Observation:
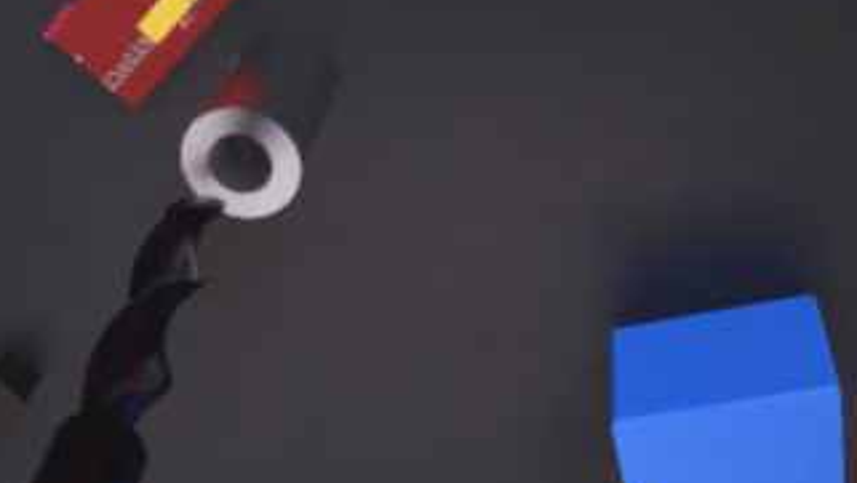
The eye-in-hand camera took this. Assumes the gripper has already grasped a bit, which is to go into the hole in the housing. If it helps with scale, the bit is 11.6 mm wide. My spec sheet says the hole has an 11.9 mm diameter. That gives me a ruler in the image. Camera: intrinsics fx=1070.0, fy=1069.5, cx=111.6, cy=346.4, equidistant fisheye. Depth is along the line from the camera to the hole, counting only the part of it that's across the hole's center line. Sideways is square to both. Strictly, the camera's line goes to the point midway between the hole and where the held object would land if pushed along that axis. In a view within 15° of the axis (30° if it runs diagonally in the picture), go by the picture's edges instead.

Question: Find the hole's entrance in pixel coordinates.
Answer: [240, 164]

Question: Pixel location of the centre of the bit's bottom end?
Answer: [194, 209]

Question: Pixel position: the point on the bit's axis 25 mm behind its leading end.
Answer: [168, 275]

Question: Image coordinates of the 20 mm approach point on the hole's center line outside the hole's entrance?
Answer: [208, 221]

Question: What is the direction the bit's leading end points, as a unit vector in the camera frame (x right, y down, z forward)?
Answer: [0.22, -0.51, 0.83]

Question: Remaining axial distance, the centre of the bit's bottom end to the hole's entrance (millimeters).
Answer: 7.5 mm

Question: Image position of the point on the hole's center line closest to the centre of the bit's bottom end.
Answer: [228, 184]

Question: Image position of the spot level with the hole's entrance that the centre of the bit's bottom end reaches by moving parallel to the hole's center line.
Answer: [206, 189]

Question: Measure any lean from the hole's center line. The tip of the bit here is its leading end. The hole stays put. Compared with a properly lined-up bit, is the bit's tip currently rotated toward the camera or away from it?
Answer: The tip is rotated 10° away from the camera.

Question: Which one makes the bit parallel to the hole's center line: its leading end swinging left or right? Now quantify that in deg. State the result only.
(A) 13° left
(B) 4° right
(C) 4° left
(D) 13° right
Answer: B

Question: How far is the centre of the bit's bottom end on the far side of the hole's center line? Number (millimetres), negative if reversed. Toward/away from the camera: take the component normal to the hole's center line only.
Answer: 8.1

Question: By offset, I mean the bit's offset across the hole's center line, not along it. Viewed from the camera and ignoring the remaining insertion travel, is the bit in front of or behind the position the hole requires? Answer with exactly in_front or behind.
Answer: behind

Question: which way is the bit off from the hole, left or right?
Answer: left

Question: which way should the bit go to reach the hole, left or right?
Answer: right
